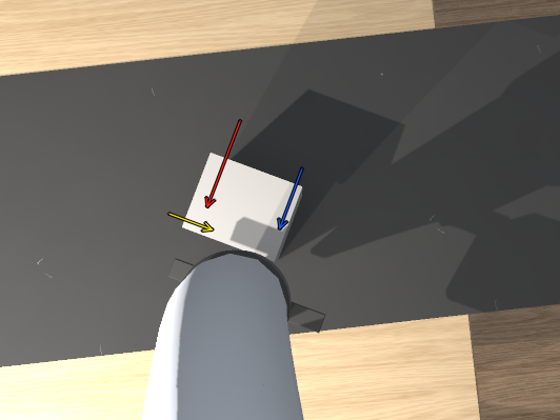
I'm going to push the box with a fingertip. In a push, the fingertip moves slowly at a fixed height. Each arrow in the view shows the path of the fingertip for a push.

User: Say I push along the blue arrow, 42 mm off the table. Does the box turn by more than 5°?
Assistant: Yes
